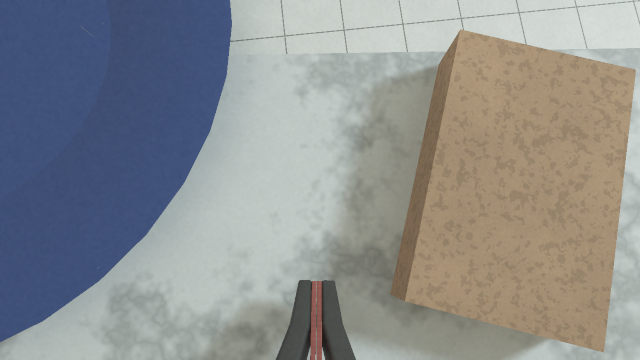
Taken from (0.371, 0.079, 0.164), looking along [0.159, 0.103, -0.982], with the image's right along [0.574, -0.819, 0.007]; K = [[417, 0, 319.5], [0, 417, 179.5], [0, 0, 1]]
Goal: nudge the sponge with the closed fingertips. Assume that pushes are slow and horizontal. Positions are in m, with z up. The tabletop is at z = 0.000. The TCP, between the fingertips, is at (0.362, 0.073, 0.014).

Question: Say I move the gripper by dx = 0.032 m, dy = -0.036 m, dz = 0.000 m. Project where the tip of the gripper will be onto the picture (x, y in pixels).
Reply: (451, 275)

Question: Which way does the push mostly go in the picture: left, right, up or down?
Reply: right

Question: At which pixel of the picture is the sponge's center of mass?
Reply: (508, 186)

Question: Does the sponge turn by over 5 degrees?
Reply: Yes
